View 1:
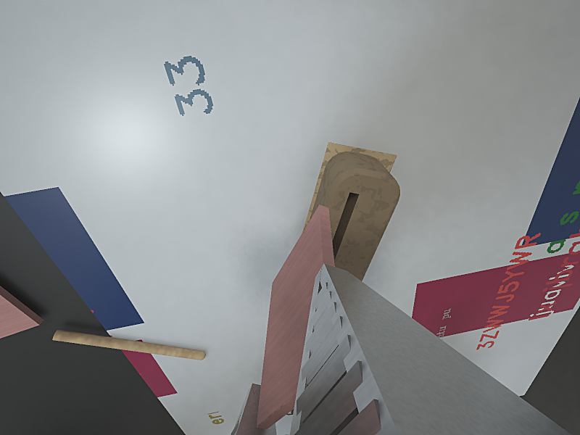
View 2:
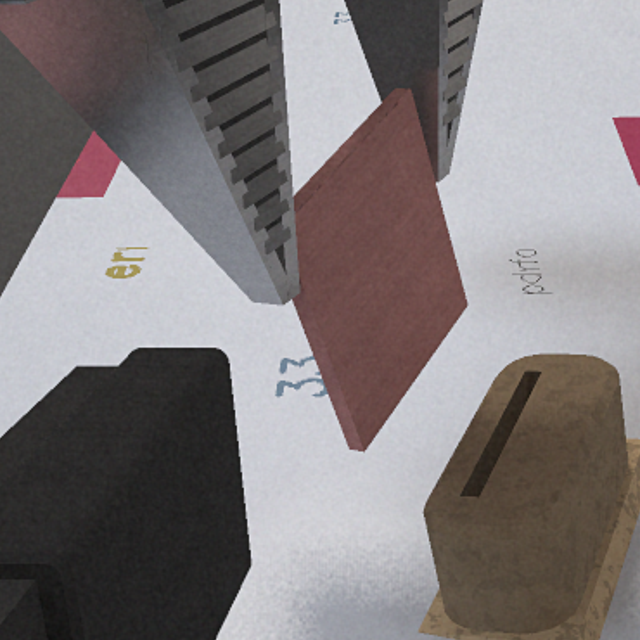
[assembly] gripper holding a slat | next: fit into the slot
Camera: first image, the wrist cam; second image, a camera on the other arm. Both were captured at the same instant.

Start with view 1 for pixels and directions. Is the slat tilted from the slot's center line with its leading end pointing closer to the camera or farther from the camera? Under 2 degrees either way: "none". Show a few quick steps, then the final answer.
If it were straight, the slat would be seen about 36° from end-on
It's seen about 46° from end-on
Its rear end leans 46 - 36 = 10° farther from the camera, so its leading end points closer to the camera
Answer: closer
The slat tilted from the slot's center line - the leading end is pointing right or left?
right
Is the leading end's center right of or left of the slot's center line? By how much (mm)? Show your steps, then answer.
Leading end at [296, 249], slot at [336, 241]
Gap along the axis ≈ 10.4 mm
Pushed straight in, it lands at [296, 232]
Its miss has a component of 38.8 px left
Scale that way ≈ 2.77 px/mm
Offset = 38.8 / 2.77 = 14.0 mm
Answer: left, 14.0 mm
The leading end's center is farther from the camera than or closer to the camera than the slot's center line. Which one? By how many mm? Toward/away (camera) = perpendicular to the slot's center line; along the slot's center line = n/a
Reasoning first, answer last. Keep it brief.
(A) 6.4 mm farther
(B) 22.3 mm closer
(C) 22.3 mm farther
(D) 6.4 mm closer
View 1: leading end at [296, 249], slot at [336, 241]
View 2: leading end at [412, 374], slot at [503, 429]
Let g be the gap along the axis, d the offset away from view 1's camera, and s the offset to the right in view 1
s ≈ -14.0 mm
In view 1 it looks -0.4 mm out along the axis: 0.58 g + 0.81 d + 0.09 s = -0.4
In view 2 it looks 12.1 mm out along the axis: 0.85 g - 0.53 d + 0.01 s = 12.1
Solving: g = 10.4 mm, d = -6.4 mm
Answer: D
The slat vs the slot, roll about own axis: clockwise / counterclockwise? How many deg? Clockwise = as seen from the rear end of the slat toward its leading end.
clockwise, 10 degrees
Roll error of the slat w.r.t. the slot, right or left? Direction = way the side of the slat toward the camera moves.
right
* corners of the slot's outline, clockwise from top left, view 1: [349, 192], [359, 194], [326, 282], [318, 281]
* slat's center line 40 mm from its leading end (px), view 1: [292, 383]
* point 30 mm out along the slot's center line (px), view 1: [352, 304]
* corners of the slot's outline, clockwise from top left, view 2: [525, 371], [542, 371], [479, 497], [459, 495]
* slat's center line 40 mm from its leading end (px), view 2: [349, 175]
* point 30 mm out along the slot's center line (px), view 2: [477, 273]
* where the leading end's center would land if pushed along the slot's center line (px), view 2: [422, 424]
